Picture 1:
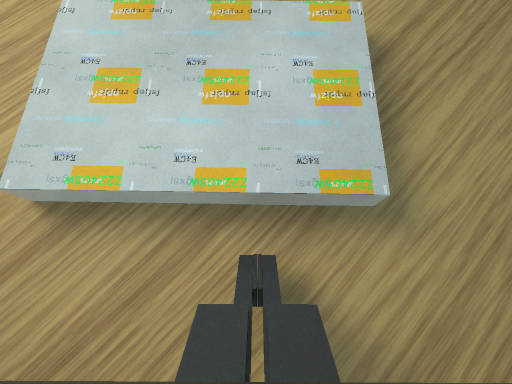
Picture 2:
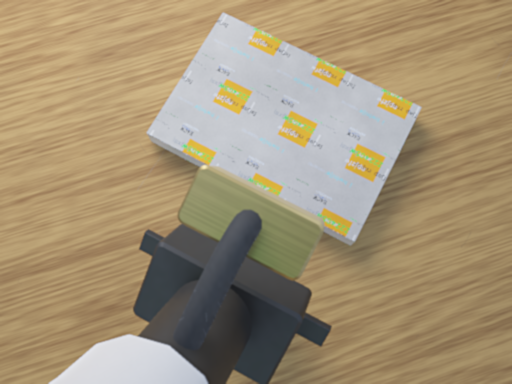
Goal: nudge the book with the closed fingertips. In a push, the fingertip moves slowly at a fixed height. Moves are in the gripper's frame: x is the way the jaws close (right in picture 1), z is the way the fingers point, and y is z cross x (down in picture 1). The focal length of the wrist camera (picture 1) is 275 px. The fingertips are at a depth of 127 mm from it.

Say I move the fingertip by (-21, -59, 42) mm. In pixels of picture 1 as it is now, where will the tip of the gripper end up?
(218, 125)

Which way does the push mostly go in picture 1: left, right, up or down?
up

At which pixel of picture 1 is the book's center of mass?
(206, 95)

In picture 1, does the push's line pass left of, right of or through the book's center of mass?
Through it

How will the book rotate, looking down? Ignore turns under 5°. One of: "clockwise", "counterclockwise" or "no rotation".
no rotation

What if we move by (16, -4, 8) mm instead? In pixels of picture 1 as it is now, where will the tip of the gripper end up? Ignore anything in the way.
(291, 246)
